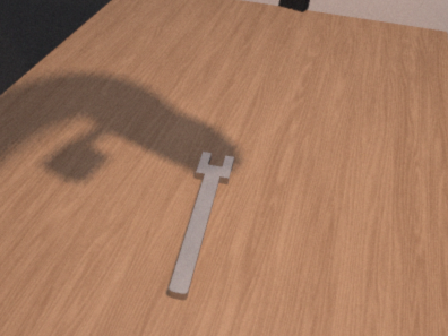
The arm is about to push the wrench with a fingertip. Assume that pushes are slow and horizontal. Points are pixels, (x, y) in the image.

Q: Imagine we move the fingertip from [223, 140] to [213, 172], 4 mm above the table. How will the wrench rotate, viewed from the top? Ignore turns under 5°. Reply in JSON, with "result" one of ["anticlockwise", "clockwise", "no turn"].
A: {"result": "no turn"}

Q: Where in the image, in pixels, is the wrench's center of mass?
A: [202, 210]

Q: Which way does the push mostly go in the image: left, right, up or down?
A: down
